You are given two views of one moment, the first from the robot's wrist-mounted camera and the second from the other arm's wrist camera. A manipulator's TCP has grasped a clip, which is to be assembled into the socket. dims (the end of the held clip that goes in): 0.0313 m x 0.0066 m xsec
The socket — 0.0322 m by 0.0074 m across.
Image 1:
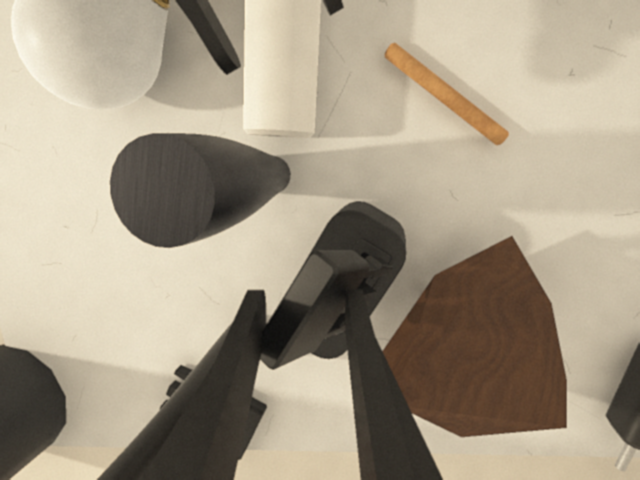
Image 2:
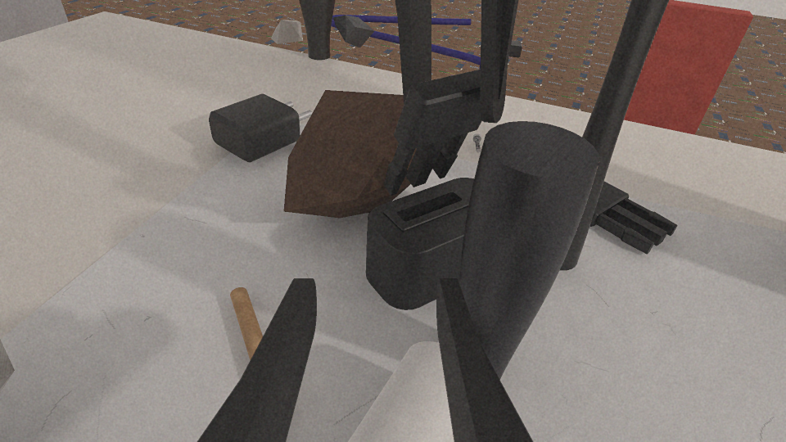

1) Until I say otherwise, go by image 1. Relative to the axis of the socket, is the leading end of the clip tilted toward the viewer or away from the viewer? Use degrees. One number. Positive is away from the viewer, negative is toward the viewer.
+7

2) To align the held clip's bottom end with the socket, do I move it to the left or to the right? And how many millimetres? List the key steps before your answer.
Leading end at [366, 292], socket at [350, 287]
Gap along the axis ≈ 12.6 mm
Pushed straight in, it lands at [368, 282]
Its miss has a component of 15.5 px to the right
Scale that way ≈ 2.46 px/mm
Offset = 15.5 / 2.46 = 6.3 mm
Final answer: left, 6.3 mm

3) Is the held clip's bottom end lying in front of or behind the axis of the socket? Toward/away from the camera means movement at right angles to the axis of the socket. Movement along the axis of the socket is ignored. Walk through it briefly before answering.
Image 1: leading end at [366, 292], socket at [350, 287]
Image 2: leading end at [415, 180], socket at [430, 206]
Let g be the gap along the axis, d the offset away from image 1's camera, and s the offset to the right in image 1
s ≈ 6.3 mm
In image 1 it looks -0.4 mm out along the axis: 0.33 g + 0.94 d - 0.05 s = -0.4
In image 2 it looks 10.1 mm out along the axis: 0.81 g + 0.49 d + 0.33 s = 10.1
Solving: g = 12.6 mm, d = -4.5 mm
Final answer: in front

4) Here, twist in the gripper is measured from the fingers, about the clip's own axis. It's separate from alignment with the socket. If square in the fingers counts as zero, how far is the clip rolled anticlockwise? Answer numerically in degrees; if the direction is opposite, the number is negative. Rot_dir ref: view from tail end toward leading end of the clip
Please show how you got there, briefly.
Across its leading end, its midline runs from [359, 287] to [372, 297]
Square in the fingers, that would run from [358, 292] to [374, 292]
So it's rolled about 35° clockwise
Final answer: -35

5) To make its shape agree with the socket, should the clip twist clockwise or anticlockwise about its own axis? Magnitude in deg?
anticlockwise, 1°
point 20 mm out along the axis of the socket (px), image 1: [344, 304]
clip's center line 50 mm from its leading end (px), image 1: [298, 310]
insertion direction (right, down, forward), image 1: [0.19, -0.20, 0.96]
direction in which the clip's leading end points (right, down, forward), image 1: [0.46, 0.02, 0.89]
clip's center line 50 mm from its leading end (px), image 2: [454, 91]
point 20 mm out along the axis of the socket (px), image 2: [435, 167]
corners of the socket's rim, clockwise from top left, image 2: [395, 212], [452, 191], [463, 199], [405, 222]
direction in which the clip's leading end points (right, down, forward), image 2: [-0.23, 0.53, 0.81]
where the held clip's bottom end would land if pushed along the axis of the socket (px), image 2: [412, 204]

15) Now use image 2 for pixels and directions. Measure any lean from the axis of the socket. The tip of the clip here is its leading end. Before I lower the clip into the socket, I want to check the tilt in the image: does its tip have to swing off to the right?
Yes

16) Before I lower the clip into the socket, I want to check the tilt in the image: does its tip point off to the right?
No
